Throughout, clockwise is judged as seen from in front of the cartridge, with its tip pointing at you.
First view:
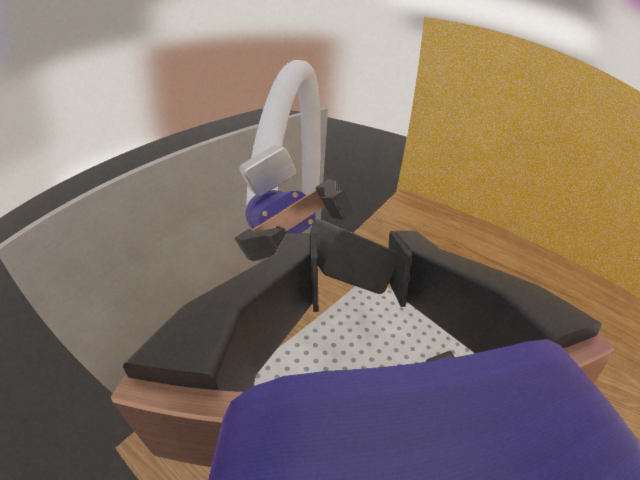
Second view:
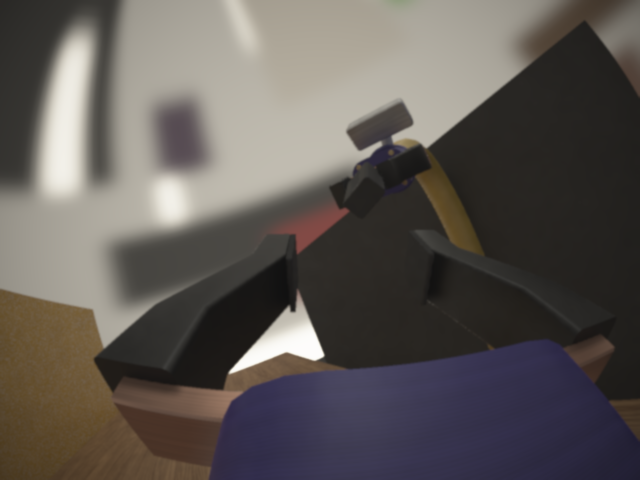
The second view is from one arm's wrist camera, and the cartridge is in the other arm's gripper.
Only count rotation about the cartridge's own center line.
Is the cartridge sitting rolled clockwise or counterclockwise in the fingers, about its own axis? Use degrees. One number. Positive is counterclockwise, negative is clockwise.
+24
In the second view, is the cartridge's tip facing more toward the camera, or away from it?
toward
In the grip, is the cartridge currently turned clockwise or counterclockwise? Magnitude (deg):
24° counterclockwise
